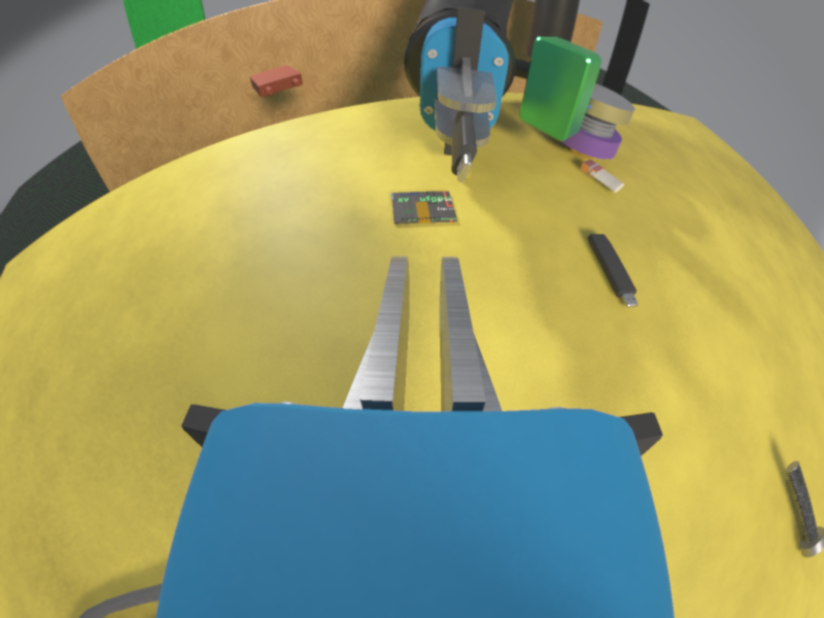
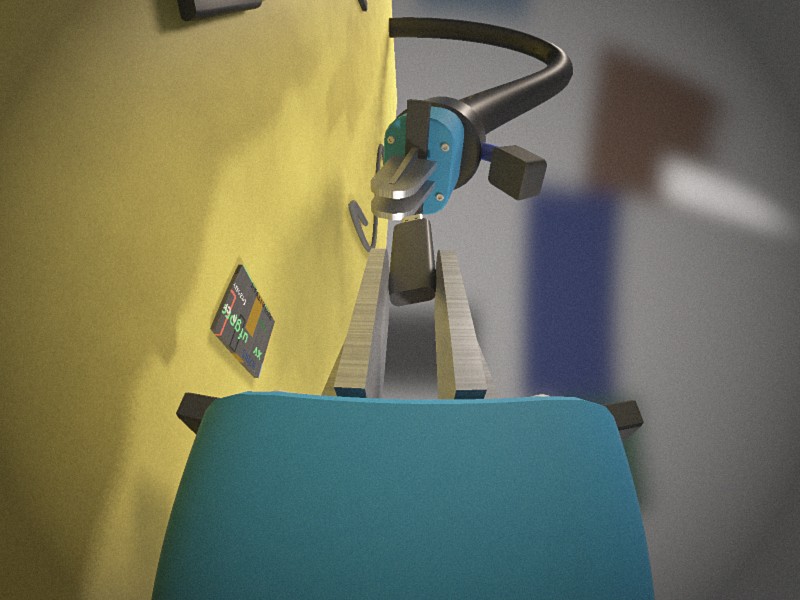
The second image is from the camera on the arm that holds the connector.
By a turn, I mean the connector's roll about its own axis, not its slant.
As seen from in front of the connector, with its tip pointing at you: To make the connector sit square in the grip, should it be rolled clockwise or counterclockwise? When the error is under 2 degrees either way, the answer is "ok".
counterclockwise
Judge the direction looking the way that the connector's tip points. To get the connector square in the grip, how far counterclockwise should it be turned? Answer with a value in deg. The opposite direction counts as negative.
-15
